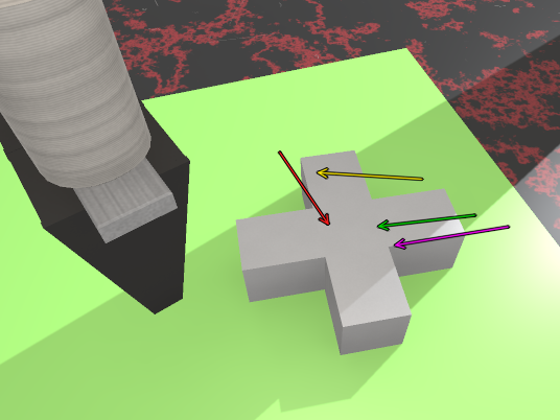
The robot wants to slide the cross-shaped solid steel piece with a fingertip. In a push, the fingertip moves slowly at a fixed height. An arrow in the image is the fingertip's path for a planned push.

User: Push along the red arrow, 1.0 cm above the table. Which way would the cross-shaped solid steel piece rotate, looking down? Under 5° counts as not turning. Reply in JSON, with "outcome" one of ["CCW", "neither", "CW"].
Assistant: {"outcome": "neither"}
